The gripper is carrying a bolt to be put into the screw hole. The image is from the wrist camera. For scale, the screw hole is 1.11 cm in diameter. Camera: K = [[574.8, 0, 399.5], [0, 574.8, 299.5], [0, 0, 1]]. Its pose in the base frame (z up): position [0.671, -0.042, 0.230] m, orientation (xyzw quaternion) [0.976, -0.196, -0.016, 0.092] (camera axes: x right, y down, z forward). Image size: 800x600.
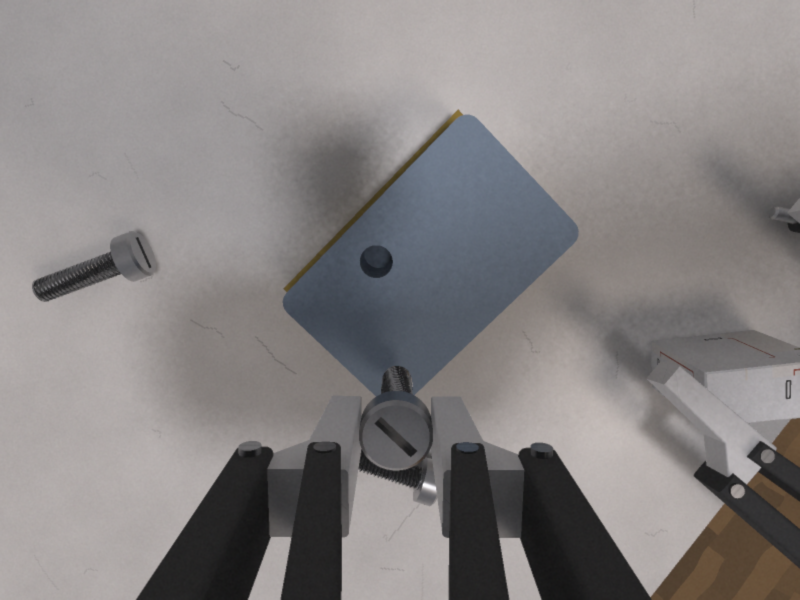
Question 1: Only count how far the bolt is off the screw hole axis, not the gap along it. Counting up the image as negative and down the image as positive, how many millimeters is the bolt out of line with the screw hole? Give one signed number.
+37.7 mm
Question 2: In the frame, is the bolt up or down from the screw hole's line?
It's down from the line in the frame.
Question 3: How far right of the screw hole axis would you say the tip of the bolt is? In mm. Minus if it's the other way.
6.9
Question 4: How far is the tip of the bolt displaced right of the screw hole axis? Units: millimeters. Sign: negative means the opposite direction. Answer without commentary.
6.9
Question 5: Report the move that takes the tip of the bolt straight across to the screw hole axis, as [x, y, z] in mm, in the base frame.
[8.2, 37.4, 0.0]
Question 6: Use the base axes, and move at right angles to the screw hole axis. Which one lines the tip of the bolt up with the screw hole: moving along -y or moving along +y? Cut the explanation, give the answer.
+y
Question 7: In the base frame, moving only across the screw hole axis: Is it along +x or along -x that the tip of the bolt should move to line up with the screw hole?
+x
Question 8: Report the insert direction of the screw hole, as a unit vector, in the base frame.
[0.00, 0.00, -1.00]
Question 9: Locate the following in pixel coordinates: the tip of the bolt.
[397, 379]
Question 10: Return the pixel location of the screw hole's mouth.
[376, 261]
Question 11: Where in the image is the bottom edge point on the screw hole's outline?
[376, 278]
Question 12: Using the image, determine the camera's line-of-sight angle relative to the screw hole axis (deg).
7.2
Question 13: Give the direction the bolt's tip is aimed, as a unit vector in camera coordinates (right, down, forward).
[0.00, -0.19, 0.98]
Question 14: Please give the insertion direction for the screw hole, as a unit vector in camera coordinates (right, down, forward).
[0.00, -0.19, 0.98]
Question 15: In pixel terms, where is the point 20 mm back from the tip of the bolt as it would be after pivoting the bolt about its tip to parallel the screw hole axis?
[396, 400]
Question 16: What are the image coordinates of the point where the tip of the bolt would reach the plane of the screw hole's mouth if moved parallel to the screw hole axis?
[397, 369]
